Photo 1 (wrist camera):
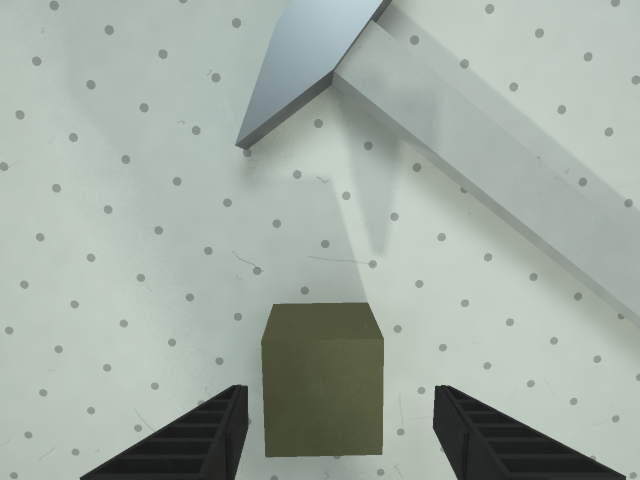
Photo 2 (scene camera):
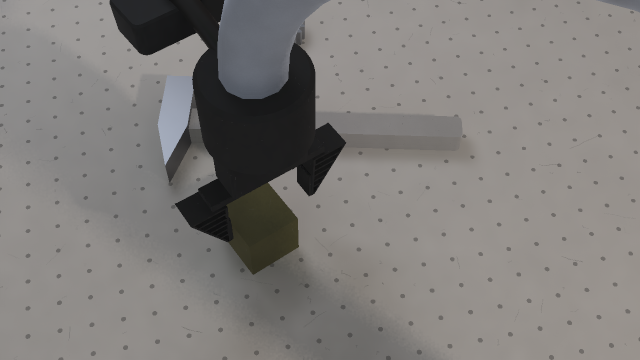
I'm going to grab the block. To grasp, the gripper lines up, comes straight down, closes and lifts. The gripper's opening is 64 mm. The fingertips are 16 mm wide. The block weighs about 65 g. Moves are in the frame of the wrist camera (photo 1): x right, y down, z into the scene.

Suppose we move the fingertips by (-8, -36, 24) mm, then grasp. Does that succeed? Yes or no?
No

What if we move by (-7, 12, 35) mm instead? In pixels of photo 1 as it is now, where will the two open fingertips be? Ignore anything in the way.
(245, 399) and (393, 399)

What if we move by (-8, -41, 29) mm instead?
(241, 277) and (393, 278)
